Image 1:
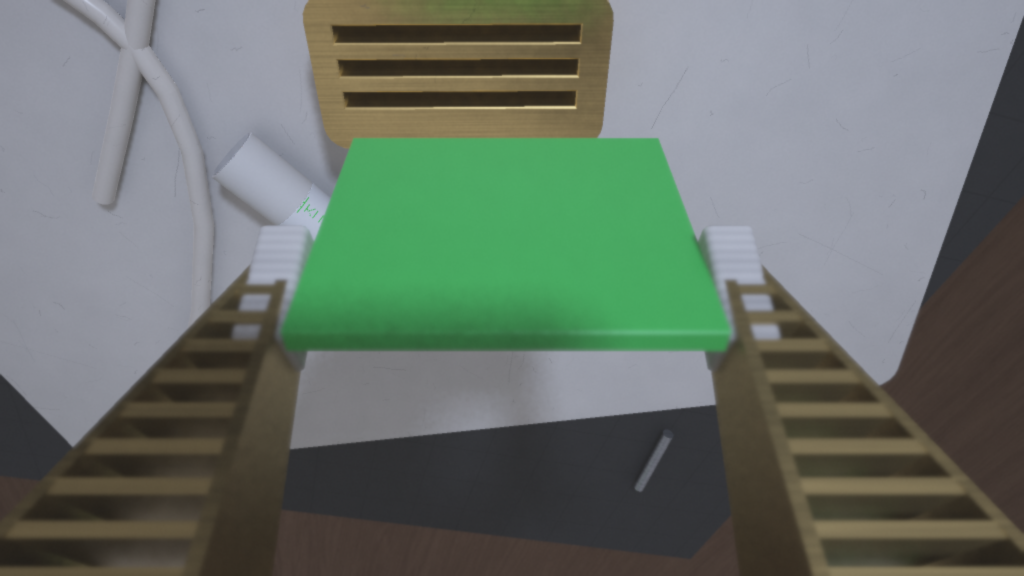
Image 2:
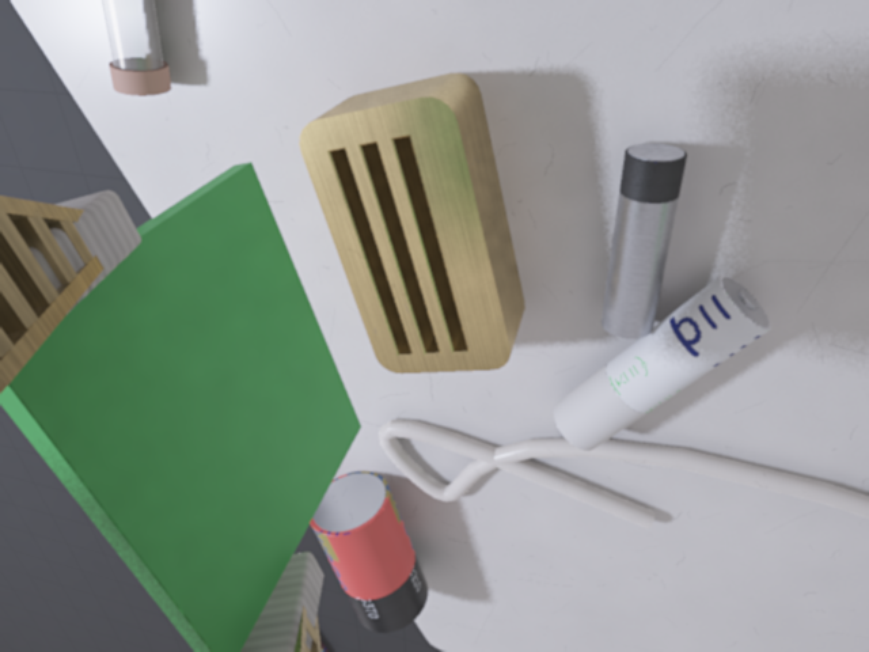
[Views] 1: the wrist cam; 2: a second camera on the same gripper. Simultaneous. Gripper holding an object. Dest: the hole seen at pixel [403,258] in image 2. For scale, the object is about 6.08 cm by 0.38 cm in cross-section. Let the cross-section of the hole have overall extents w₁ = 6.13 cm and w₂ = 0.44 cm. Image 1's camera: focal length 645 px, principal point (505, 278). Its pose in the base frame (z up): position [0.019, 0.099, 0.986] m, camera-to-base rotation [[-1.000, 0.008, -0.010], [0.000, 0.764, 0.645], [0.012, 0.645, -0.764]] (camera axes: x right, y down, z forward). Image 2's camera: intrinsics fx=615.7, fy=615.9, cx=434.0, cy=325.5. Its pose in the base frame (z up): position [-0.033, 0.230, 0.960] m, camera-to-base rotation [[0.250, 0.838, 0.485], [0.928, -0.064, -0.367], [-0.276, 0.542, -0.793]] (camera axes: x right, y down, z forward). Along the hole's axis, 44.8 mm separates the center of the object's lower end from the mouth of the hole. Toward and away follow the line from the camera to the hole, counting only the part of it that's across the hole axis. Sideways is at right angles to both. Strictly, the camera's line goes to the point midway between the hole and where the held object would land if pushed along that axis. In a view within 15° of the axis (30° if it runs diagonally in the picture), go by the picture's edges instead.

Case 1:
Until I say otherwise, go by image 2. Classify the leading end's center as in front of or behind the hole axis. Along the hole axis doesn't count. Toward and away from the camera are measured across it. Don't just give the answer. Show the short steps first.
Image 2: leading end at (305, 310), hole at (403, 258)
Image 1: leading end at (505, 146), hole at (458, 68)
Let g be the gap along the axis, d the offset away from image 2's camera, and s the offset to the right in image 2
s ≈ -10.2 mm
In image 2 it looks 19.5 mm out along the axis: 0.55 g + 0.83 d + 0.05 s = 19.5
In image 1 it looks 13.5 mm out along the axis: 0.38 g - 0.61 d + 0.69 s = 13.5
Solving: g = 44.9 mm, d = -5.7 mm
Answer: in front

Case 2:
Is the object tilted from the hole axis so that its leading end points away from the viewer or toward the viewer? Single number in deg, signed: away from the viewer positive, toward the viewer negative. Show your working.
Leading end at (305, 310)
50 mm back along its center line: (141, 509)
If it were straight, that would be at (140, 506)
The difference has a component of 1.7 px away from the viewer
At about 3.68 px/mm, that's 1.7 / 3.68 = 0.5 mm
Its rear end leans asin(0.5 / 50) = 1° that way, so its leading end points toward the viewer
Answer: -1
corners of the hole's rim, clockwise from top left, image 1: (337, 60), (578, 59), (577, 75), (340, 77)
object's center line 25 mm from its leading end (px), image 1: (505, 216)
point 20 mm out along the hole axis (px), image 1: (454, 102)
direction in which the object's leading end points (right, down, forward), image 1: [0.00, -0.64, 0.77]
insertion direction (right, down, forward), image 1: [-0.01, -0.65, 0.76]
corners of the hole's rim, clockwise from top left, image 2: (359, 145), (376, 142), (439, 353), (425, 354)
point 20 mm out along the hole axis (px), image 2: (376, 297)
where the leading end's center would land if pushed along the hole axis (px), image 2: (383, 219)
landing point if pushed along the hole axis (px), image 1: (503, 60)

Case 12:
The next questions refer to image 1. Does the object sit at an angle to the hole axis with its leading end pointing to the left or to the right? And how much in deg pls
1° right
